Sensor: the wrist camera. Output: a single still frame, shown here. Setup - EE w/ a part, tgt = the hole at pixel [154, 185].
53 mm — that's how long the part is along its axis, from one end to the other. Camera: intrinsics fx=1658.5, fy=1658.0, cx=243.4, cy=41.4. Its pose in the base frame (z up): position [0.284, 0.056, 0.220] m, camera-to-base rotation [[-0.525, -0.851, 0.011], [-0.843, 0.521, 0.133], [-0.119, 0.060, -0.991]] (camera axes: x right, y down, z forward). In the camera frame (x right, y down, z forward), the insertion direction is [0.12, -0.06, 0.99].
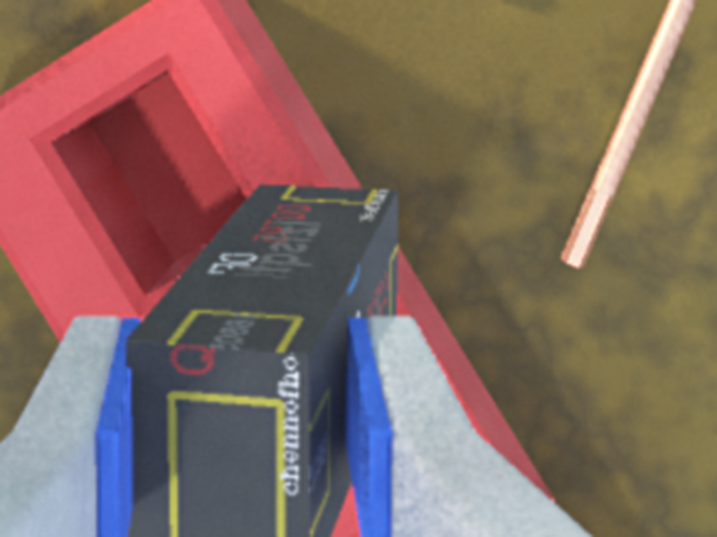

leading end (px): [328, 275]
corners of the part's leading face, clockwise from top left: [259, 183], [397, 190], [397, 367], [261, 357]
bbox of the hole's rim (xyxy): [47, 70, 262, 299]
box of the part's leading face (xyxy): [259, 183, 397, 367]
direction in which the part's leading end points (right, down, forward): [0.23, -0.17, 0.96]
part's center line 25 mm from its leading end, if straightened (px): [311, 324]
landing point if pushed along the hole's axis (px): [330, 269]
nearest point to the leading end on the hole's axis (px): [148, 190]
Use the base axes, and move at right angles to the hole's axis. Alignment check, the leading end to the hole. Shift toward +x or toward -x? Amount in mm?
19.3 mm +x
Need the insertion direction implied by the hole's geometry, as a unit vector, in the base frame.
[0.00, 0.00, -1.00]
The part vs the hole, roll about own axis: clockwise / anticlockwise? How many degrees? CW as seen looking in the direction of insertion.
32° clockwise
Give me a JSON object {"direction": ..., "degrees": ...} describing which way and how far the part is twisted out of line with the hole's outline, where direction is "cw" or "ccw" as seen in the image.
{"direction": "cw", "degrees": 32}
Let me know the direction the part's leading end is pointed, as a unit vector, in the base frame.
[0.04, -0.15, -0.99]
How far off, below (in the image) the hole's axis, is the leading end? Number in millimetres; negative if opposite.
9.6
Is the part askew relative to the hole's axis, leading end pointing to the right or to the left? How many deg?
6° right
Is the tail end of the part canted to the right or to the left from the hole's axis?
left
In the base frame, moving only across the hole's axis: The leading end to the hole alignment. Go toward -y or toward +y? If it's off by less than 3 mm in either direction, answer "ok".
+y
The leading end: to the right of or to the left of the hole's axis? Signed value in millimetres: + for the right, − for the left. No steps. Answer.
21.1
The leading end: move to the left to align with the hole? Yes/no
yes
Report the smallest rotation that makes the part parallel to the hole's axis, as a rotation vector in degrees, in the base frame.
[9, 2, 0]
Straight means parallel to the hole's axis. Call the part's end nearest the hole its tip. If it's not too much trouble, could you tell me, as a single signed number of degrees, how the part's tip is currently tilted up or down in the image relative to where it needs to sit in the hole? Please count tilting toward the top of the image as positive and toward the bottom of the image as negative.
+6°
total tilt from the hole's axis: 9°
